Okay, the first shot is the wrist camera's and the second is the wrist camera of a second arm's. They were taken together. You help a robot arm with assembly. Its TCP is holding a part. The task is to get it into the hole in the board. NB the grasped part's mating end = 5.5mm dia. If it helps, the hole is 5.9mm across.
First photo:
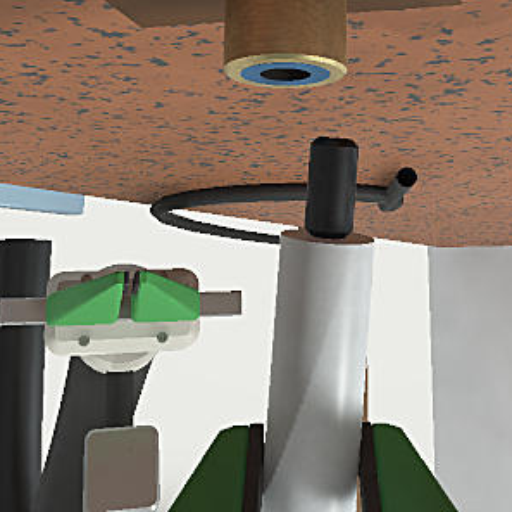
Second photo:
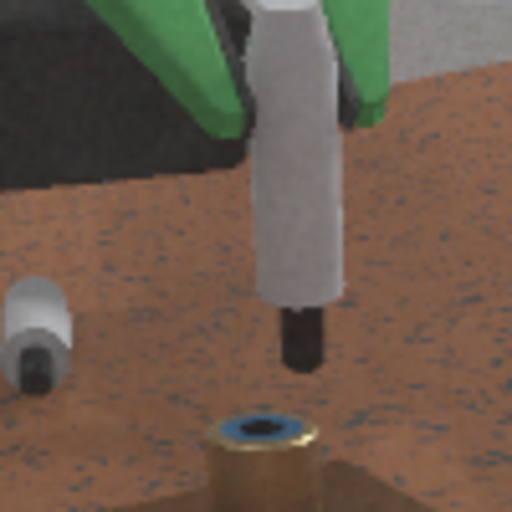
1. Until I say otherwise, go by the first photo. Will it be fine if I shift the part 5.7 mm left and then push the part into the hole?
No. Swing the part's rear end 4° right and 12° to the near side, pivoting on its tip. Then make that move, and slide it straight in.
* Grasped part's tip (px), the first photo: (335, 138)
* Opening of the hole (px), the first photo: (285, 74)
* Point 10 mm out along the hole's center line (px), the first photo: (284, 161)
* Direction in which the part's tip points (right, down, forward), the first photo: [0.07, -1.00, 0.03]
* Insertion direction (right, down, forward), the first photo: [0.00, -0.97, 0.24]
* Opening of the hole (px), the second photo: (261, 428)
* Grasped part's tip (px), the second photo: (303, 366)
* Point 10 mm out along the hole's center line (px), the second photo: (259, 350)
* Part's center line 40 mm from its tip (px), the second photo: (290, 67)
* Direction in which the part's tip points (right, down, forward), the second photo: [0.06, 0.81, 0.58]
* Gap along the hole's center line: 7.4 mm
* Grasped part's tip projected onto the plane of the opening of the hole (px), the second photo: (305, 422)
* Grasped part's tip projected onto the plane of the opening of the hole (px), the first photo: (334, 74)
